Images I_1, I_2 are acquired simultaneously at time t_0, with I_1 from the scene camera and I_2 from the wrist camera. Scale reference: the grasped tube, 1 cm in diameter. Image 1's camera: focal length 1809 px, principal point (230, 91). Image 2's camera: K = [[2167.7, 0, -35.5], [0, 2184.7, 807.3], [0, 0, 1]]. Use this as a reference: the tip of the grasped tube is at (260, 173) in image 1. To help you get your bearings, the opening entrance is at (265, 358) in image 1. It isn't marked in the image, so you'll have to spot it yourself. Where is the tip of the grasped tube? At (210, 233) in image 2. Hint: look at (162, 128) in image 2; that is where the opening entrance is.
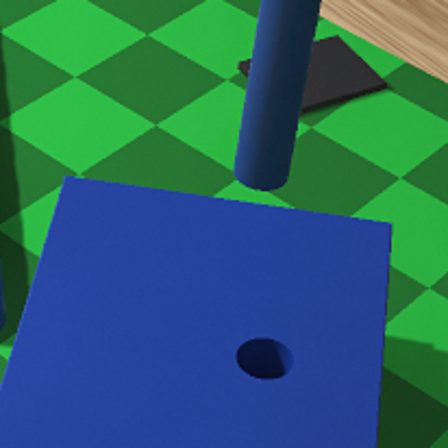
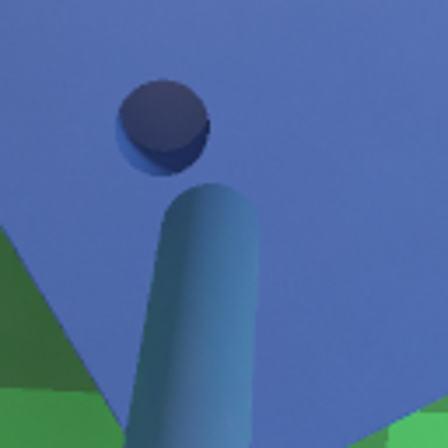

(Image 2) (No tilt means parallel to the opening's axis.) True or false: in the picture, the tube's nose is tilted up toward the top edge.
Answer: True
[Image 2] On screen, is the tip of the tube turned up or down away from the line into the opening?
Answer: up
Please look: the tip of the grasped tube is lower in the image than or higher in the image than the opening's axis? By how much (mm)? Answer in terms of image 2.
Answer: 0.6 mm higher
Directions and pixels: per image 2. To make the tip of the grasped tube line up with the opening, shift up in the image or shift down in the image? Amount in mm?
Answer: 0.6 mm down
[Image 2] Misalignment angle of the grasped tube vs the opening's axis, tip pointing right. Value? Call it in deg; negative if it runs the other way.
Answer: 1
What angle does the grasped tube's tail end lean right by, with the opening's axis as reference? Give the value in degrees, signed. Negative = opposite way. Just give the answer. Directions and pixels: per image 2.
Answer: -1
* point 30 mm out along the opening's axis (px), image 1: (281, 240)
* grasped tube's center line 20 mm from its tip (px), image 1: (276, 83)
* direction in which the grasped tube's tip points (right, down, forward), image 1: [-0.13, 0.80, 0.59]
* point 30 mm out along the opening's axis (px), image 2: (154, 201)
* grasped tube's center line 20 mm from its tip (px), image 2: (202, 302)
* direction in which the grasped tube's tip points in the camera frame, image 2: [0.13, -0.54, 0.83]
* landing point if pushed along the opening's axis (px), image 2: (213, 125)
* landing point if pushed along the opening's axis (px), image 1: (238, 344)
